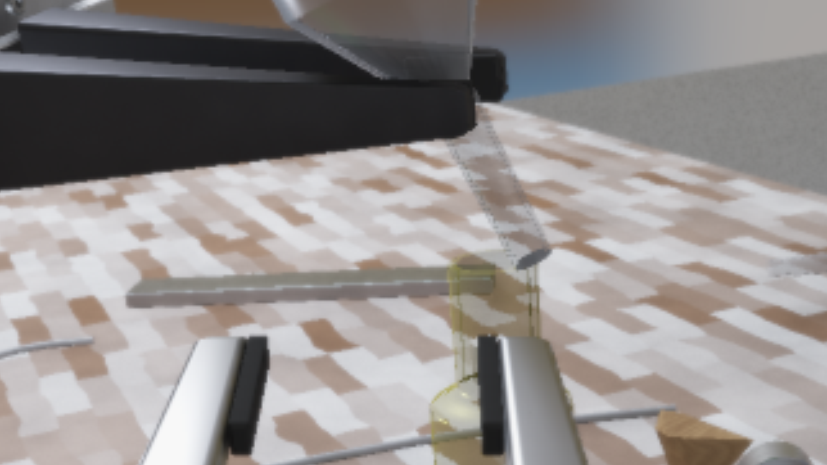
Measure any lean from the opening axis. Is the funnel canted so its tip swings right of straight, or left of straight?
Right
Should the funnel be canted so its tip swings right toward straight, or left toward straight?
Left
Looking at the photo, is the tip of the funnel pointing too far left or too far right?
It's pointing too far right.
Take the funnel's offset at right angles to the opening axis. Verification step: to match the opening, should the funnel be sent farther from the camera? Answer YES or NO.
YES
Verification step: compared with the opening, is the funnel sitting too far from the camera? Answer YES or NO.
NO
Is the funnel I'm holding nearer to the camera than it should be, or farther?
It's nearer than it should be.
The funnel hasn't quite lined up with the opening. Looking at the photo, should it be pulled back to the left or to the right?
It should be pulled back to the left.
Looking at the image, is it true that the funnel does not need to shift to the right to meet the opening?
Yes
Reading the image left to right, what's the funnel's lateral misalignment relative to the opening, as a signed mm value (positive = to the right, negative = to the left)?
+8 mm
